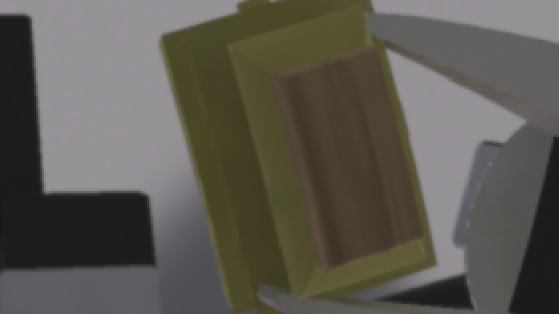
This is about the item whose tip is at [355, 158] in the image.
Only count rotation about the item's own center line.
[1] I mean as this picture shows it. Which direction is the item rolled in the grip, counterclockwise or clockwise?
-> counterclockwise
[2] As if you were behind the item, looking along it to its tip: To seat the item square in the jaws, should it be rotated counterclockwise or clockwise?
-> counterclockwise
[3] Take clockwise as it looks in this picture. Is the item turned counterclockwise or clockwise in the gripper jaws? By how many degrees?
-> counterclockwise, 31.0 degrees
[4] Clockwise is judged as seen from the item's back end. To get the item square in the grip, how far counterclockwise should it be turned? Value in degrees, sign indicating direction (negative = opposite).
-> 31.0
